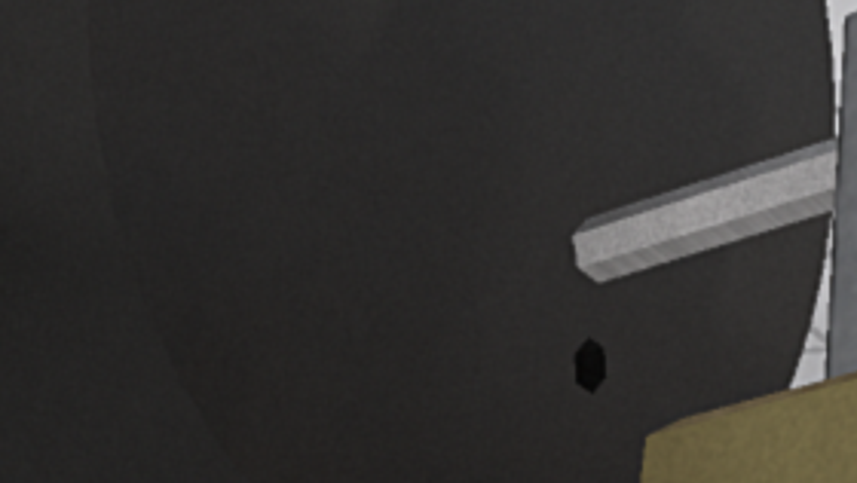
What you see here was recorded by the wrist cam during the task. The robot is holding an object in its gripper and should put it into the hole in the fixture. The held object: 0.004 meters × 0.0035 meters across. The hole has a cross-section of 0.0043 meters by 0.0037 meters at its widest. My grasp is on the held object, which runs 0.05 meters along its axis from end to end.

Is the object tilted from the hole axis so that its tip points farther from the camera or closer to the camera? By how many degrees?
closer, 2°
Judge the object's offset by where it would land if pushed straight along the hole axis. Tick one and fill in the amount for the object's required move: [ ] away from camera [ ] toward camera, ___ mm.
Away from camera, 22 mm
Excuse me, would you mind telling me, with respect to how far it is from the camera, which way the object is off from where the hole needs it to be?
Too near the camera
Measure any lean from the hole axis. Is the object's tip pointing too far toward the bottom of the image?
Yes
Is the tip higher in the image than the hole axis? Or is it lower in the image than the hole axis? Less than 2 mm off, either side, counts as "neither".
higher
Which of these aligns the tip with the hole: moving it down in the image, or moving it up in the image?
down
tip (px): (589, 251)
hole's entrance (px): (590, 365)
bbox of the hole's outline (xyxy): [574, 338, 606, 393]
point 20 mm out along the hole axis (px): (818, 345)
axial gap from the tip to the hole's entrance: 18 mm
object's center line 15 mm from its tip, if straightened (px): (796, 227)
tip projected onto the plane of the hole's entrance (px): (371, 277)
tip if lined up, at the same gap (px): (791, 348)
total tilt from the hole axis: 10°
